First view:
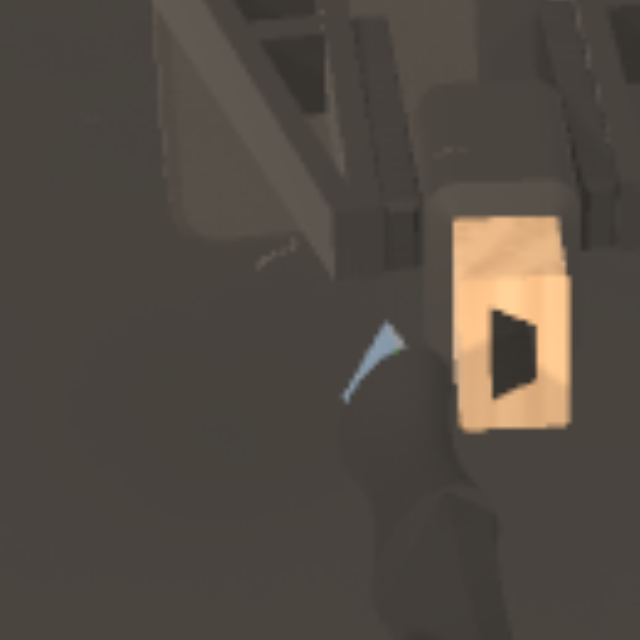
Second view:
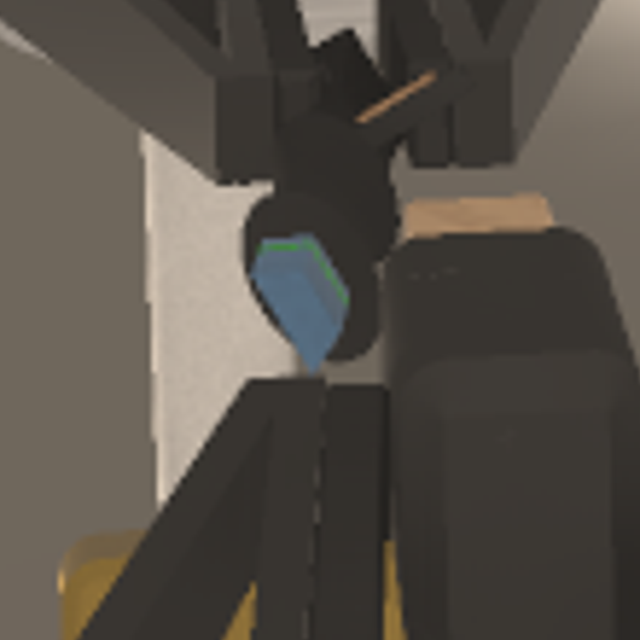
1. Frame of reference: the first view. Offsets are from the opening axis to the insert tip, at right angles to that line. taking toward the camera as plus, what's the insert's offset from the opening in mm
+0.8 mm
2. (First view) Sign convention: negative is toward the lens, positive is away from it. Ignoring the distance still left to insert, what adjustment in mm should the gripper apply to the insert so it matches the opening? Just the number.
0.8
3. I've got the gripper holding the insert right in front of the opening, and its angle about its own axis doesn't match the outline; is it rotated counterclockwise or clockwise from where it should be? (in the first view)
It's rotated 30° clockwise from where it should be.
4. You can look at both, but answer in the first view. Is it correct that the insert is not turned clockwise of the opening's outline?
No
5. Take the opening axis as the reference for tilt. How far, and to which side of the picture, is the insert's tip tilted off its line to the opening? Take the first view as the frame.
6° to the left
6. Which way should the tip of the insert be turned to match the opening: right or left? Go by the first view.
Right
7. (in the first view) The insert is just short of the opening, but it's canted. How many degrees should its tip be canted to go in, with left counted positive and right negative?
-6°
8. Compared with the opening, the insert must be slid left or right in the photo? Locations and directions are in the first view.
Right
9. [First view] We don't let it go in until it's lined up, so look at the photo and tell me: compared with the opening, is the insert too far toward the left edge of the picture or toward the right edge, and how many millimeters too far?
Toward the left edge, 7.5 mm
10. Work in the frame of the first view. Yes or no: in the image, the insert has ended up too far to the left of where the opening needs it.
Yes
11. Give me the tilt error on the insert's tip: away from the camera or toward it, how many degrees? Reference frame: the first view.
Away from the camera, 4°
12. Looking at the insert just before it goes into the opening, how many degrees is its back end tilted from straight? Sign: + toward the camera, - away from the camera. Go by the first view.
+4°
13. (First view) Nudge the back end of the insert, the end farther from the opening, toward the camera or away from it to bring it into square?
Away from it
